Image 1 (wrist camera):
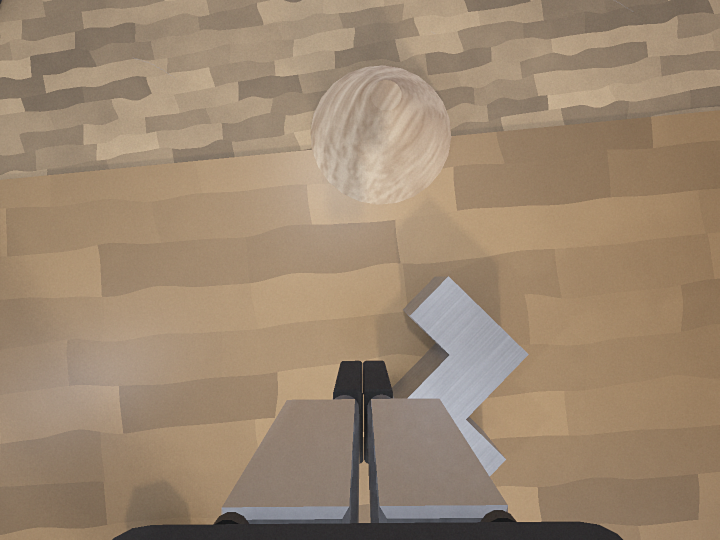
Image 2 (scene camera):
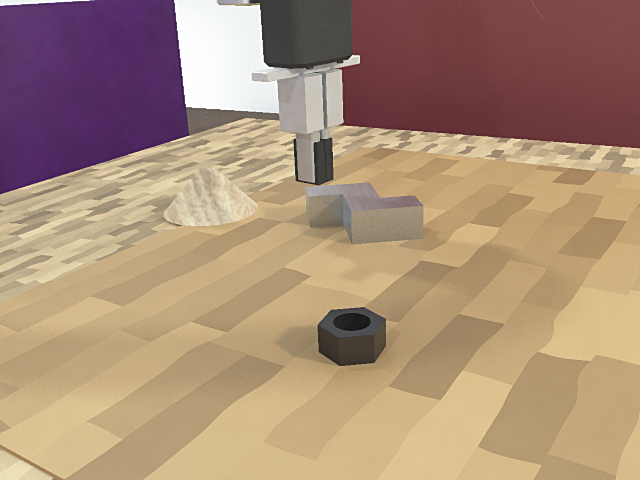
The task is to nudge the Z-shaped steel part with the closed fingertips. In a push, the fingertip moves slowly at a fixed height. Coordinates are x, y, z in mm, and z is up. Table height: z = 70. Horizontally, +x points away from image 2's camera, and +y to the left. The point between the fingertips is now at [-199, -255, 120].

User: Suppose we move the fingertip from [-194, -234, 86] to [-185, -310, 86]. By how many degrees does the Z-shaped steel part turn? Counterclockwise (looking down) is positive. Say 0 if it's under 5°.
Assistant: 47
